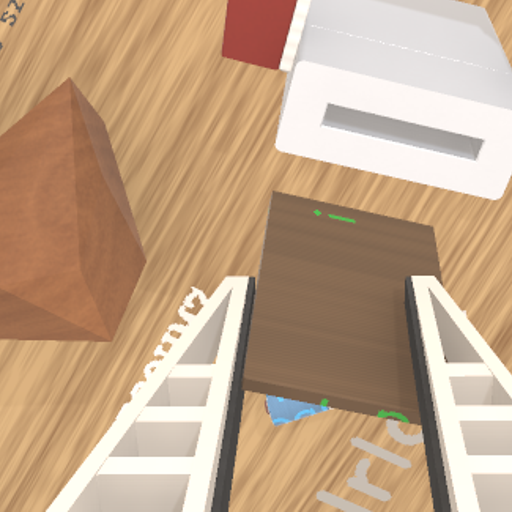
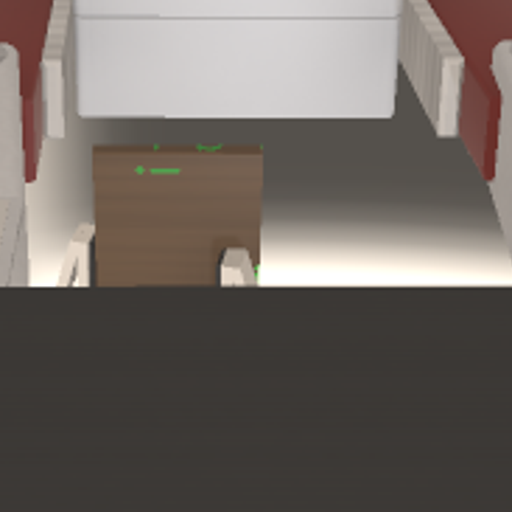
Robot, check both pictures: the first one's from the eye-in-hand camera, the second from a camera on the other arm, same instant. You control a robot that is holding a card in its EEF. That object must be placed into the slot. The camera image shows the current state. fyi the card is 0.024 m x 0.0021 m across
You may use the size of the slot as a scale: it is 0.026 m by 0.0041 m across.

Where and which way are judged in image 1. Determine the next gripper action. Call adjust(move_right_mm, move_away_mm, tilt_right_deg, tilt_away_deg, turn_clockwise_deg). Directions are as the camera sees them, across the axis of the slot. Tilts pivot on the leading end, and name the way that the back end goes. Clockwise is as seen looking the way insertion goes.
adjust(8.6, -3.6, 0, 0, 0)
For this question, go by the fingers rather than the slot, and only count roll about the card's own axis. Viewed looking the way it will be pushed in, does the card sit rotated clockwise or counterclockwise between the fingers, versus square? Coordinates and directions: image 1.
clockwise
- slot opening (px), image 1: [403, 133]
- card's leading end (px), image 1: [351, 213]
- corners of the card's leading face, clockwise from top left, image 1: [272, 189], [433, 225], [428, 236], [269, 201]
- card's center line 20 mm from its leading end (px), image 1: [352, 318]
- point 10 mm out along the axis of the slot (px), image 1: [407, 169]
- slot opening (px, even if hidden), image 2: [231, 80]
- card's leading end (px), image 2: [177, 148]
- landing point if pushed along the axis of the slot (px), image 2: [177, 55]
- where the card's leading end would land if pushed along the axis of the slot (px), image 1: [351, 155]
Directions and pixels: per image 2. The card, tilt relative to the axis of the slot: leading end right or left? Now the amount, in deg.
0°
